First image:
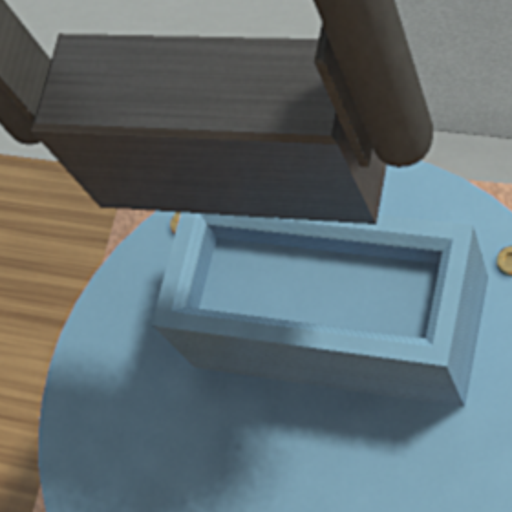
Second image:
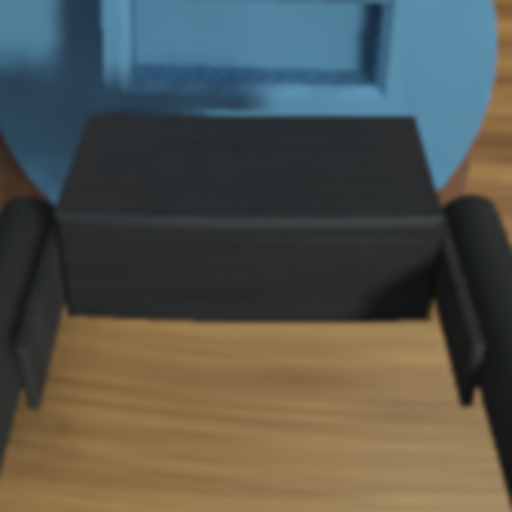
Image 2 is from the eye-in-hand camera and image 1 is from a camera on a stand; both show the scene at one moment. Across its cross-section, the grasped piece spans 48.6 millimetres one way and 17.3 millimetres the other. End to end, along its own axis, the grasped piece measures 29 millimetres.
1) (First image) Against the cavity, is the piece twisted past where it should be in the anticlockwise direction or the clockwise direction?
anticlockwise
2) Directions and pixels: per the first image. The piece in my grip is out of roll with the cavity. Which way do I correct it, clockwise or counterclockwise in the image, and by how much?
Clockwise, by 2°.
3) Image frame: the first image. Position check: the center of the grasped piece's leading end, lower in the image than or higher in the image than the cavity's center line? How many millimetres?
Higher, 1 mm
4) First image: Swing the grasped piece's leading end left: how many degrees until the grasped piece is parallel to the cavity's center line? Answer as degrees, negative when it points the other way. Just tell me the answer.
+1
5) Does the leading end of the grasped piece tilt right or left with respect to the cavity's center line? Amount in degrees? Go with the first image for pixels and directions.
Right, 1°
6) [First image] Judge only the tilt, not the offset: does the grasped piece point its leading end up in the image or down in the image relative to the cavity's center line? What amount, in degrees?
Down, 2°
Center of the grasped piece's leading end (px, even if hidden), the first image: [245, 171]
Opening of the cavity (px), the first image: [309, 275]
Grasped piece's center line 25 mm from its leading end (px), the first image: [197, 96]
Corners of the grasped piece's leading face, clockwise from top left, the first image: [128, 125], [388, 136], [373, 221], [108, 205]
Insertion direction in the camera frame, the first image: [0.22, 0.35, 0.91]
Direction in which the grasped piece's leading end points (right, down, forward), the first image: [0.24, 0.38, 0.89]
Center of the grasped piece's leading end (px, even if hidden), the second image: [252, 162]
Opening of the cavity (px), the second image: [255, 46]
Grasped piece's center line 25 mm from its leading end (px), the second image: [248, 259]
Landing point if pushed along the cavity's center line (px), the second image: [251, 41]
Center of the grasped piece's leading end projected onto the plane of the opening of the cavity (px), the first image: [306, 269]
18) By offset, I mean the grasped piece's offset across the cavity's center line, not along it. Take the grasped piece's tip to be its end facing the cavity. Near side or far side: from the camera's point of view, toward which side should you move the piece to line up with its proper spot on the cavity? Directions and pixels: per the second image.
Far side
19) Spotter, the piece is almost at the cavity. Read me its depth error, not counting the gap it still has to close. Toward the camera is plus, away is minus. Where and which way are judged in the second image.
+1 mm
